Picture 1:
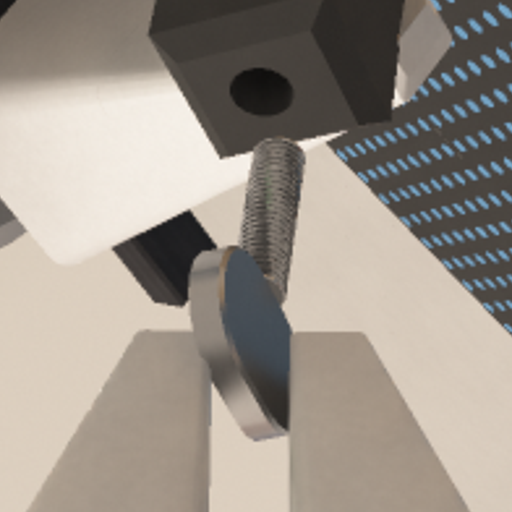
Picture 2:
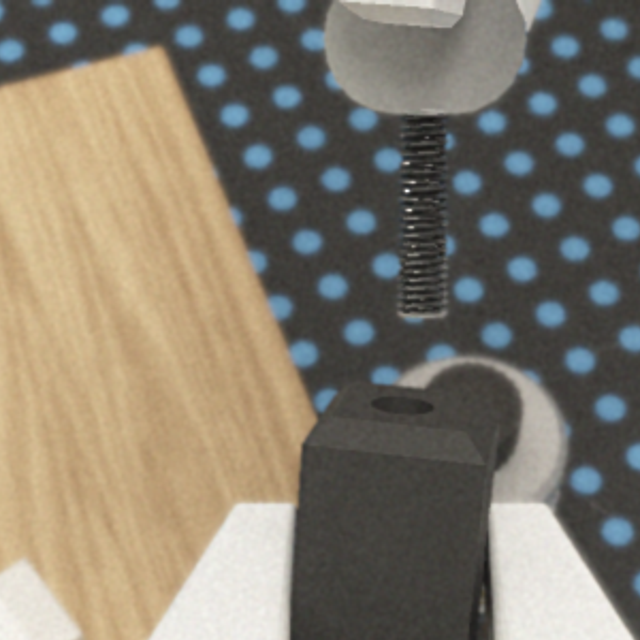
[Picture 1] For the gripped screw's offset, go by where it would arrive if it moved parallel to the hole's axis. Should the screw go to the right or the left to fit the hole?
It should go to the left.
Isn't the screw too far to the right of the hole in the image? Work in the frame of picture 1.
Yes
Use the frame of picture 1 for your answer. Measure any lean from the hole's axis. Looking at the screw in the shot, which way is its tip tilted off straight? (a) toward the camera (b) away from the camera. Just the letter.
b
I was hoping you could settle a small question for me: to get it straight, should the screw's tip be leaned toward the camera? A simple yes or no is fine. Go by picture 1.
Yes
